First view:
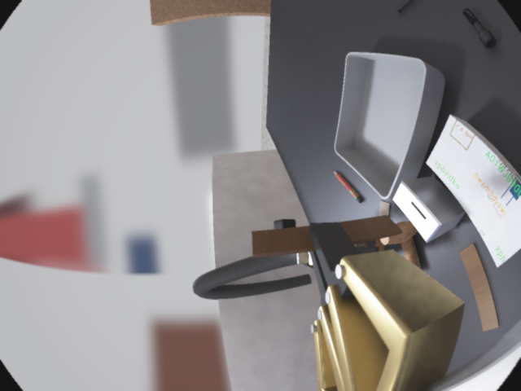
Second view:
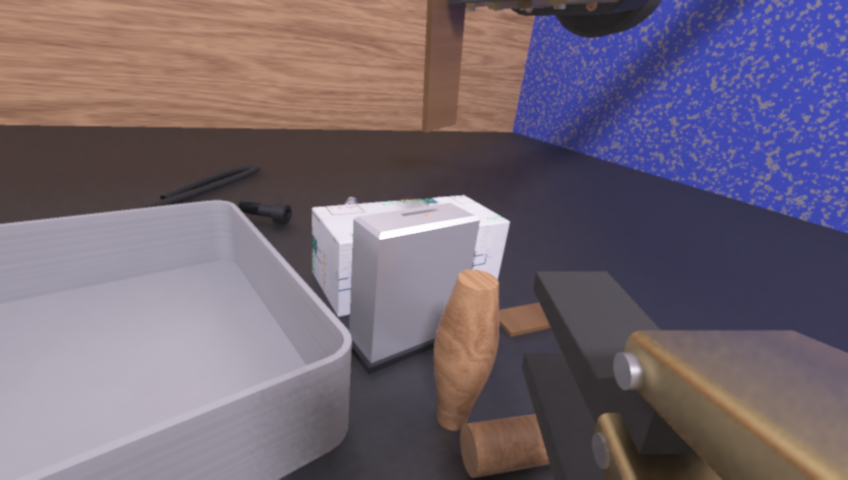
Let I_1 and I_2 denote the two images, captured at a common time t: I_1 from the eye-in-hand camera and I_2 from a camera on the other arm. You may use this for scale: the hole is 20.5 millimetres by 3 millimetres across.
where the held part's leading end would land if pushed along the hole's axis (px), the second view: [429, 210]
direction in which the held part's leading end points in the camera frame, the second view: [-0.04, 0.86, 0.51]
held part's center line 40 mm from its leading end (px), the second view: [446, 18]

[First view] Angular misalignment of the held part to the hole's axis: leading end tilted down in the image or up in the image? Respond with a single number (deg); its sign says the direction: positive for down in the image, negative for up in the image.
4

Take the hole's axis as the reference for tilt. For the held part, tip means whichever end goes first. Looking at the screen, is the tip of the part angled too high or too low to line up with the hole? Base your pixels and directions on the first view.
Too low
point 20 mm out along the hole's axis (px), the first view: [404, 214]

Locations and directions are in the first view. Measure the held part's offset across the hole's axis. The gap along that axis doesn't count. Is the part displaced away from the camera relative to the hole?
No

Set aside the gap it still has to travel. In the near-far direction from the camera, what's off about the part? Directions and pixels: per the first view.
It's too near the camera.
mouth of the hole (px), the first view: [418, 210]
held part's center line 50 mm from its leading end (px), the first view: [329, 235]
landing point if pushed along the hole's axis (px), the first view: [421, 214]
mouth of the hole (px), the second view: [420, 212]
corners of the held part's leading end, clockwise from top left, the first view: [386, 214], [402, 230], [401, 233], [385, 217]
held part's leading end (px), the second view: [439, 127]

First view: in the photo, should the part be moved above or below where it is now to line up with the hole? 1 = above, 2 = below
1

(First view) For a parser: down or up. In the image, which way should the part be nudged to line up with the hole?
up
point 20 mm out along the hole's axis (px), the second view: [425, 168]

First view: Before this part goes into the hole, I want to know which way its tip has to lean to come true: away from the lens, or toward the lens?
Away from the lens

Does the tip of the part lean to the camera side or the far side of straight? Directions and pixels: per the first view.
It leans to the camera side, by 6°.

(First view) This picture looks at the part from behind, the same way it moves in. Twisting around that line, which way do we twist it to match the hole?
Clockwise.
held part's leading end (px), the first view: [393, 223]
